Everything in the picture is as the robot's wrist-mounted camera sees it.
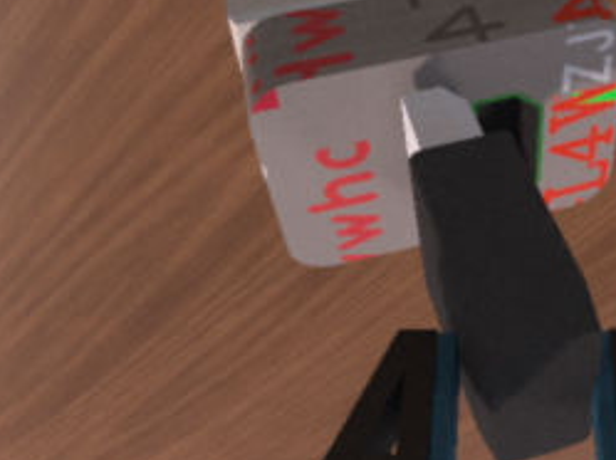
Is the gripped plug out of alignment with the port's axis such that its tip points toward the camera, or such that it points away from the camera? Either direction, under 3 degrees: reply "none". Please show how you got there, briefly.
Tip at (439, 151)
30 mm back along its center line: (507, 318)
If it were straight, that would be at (507, 329)
The difference has a component of 9.6 px toward the camera
At about 3.82 px/mm, that's 9.6 / 3.82 = 2.5 mm
Its rear end leans asin(2.5 / 30) = 5° that way, so its tip points away from the camera
Answer: Away
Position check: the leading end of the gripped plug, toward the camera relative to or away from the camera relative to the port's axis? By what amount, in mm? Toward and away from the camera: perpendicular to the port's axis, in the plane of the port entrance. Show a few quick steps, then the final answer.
Tip at (439, 151), port at (507, 153)
Gap along the axis ≈ 2.5 mm
Pushed straight in, it lands at (434, 138)
Its miss has a component of 40.9 px toward the camera
Scale that way ≈ 4.29 px/mm
Offset = 40.9 / 4.29 = 9.5 mm
Answer: 9.5 mm toward
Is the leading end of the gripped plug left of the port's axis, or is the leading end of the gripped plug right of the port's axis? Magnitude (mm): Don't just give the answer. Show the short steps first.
Tip at (439, 151), port at (507, 153)
Gap along the axis ≈ 2.5 mm
Pushed straight in, it lands at (434, 138)
Its miss has a component of 62.0 px left
Scale that way ≈ 6.76 px/mm
Offset = 62.0 / 6.76 = 9.2 mm
Answer: 9.2 mm left
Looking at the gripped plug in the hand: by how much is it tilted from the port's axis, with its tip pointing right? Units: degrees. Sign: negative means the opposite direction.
-1
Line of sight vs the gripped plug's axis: 45 degrees
